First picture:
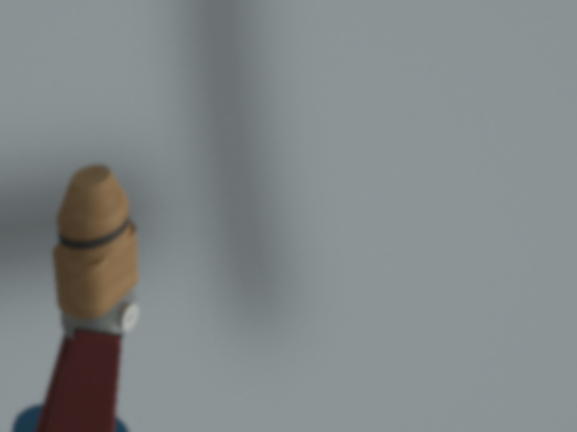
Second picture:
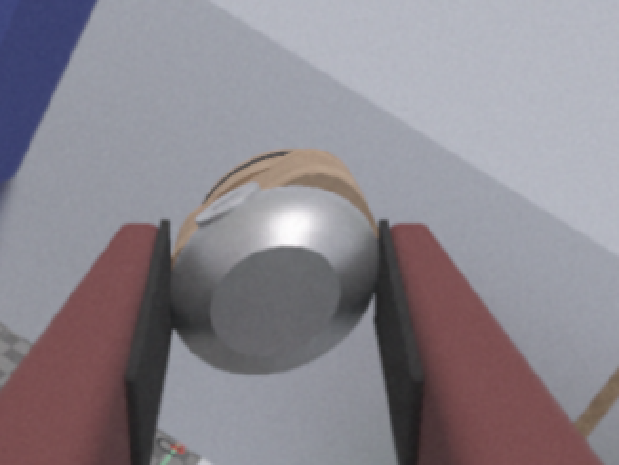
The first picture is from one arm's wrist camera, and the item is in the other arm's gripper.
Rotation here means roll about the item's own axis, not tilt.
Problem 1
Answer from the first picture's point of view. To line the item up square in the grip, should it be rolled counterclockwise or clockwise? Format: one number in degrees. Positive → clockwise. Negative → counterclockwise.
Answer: -31
